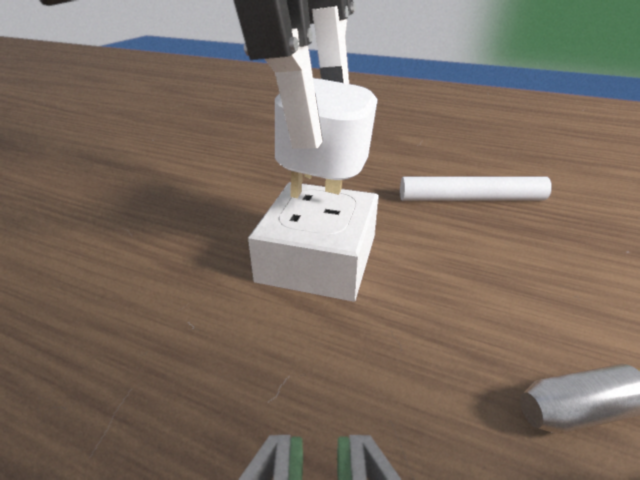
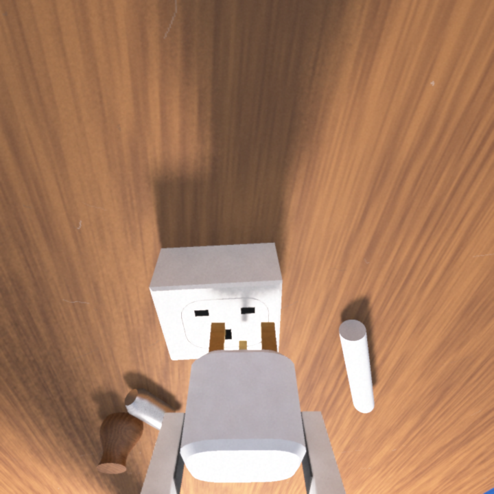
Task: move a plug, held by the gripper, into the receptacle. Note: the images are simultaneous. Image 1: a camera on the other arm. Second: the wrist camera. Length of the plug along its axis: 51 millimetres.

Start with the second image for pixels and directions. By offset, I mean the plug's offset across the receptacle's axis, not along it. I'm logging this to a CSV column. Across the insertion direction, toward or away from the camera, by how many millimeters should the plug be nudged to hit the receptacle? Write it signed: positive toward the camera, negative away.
-2.0

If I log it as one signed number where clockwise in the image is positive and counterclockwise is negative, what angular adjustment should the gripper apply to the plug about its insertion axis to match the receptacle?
-2°

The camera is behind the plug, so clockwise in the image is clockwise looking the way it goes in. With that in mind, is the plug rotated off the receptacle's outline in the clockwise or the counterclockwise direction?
It's rotated off in the clockwise direction.

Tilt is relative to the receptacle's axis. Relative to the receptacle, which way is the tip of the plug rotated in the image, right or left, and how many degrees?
Right, 2 degrees

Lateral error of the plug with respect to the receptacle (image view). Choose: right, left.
Right

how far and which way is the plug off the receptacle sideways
7.9 mm right

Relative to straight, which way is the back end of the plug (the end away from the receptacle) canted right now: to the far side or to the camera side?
Far side
